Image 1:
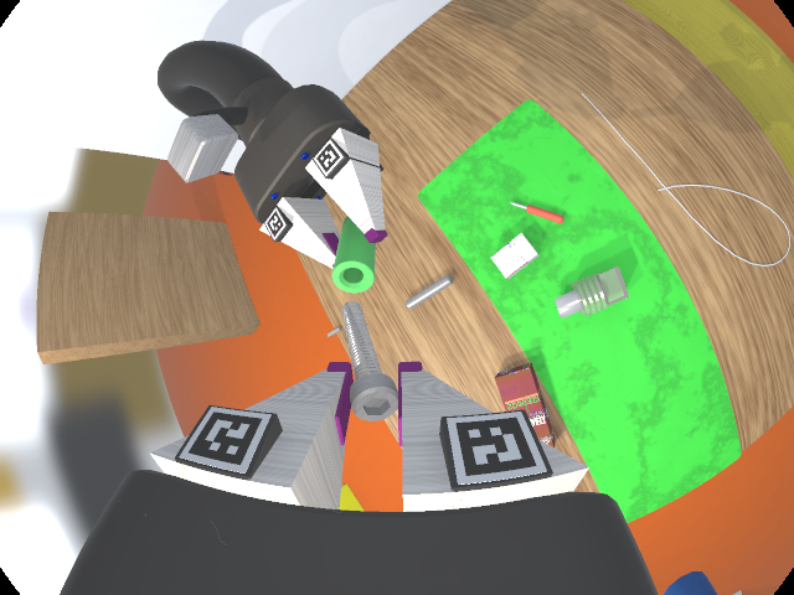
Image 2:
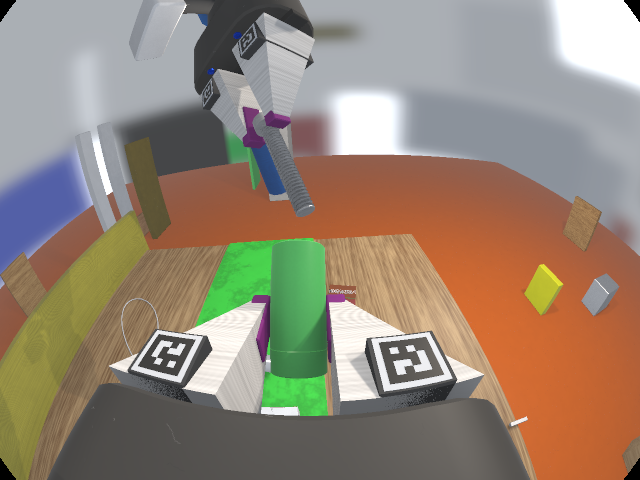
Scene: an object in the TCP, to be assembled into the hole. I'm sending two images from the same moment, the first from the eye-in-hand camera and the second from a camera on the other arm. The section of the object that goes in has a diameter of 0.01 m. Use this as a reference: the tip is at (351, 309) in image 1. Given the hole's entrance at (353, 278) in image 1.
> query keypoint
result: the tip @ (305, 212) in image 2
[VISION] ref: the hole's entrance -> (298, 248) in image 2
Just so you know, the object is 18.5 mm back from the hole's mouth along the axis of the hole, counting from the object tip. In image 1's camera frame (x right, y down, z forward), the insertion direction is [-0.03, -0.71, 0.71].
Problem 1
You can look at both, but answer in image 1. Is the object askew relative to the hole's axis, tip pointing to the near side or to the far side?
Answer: far side
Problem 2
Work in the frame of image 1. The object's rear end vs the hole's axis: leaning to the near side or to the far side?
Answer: near side
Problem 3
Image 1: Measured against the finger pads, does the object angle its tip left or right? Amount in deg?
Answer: 14.3° left
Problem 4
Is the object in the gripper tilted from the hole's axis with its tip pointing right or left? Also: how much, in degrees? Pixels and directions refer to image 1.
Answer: 9.0° left
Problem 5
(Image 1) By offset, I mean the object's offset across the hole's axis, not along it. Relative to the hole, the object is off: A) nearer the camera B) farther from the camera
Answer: B
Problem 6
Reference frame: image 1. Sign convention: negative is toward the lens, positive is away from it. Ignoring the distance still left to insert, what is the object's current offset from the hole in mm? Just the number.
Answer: 4
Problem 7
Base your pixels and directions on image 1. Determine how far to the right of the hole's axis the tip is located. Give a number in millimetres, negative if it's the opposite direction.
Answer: 1
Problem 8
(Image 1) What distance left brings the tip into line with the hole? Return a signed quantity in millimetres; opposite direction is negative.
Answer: 1
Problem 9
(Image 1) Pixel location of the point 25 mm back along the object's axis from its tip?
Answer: (358, 337)
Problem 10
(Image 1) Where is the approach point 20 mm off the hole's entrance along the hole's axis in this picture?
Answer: (349, 305)
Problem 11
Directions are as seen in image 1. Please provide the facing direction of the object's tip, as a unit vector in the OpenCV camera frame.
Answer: [-0.25, -0.42, 0.87]
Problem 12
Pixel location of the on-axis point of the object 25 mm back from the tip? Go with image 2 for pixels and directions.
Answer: (287, 170)
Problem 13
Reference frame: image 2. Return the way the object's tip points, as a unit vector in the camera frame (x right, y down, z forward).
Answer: [0.40, 0.89, -0.24]
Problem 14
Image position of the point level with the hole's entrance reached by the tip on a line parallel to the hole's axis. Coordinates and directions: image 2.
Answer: (305, 250)
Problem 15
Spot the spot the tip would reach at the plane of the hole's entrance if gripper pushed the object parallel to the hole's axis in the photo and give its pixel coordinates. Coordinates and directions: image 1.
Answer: (354, 284)
